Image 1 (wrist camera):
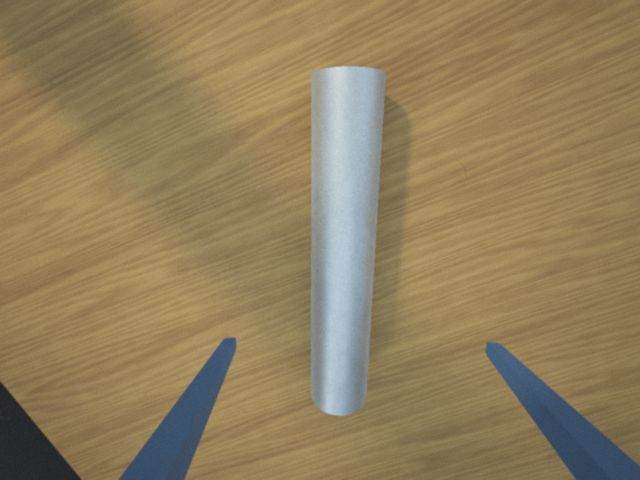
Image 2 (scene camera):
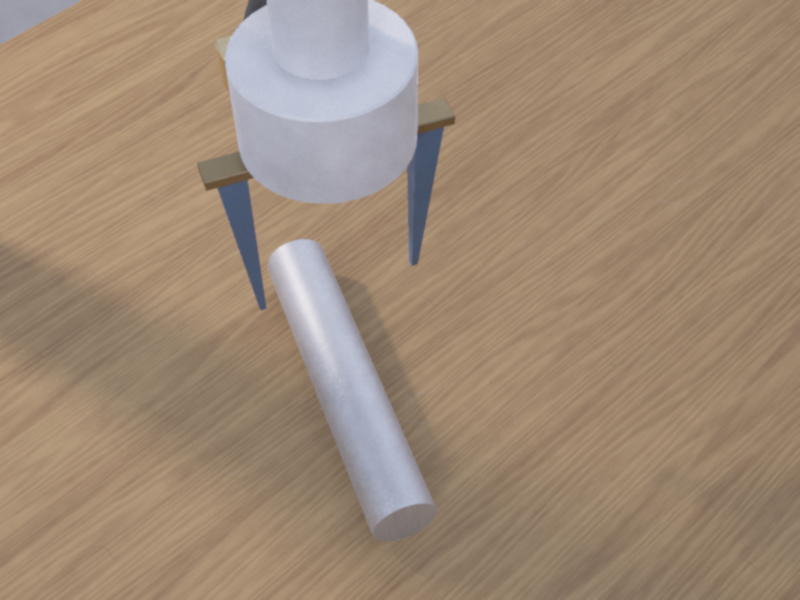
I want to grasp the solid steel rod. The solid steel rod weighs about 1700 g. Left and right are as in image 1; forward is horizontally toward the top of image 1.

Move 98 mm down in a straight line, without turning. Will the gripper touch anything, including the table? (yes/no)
no
